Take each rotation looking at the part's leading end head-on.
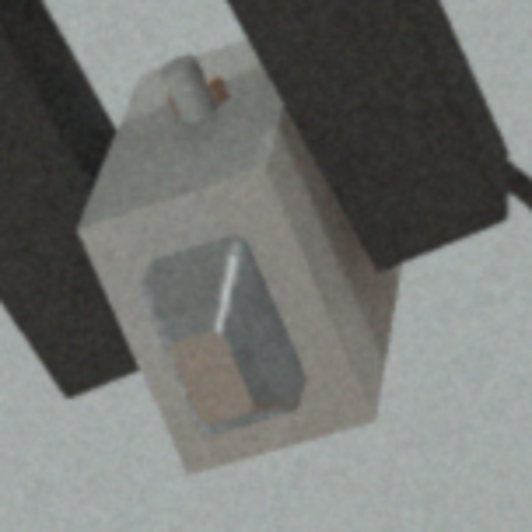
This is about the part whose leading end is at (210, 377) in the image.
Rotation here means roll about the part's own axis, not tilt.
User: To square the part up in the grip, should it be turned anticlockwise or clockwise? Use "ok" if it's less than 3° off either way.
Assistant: anticlockwise
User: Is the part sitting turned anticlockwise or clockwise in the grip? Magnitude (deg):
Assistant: 5° clockwise
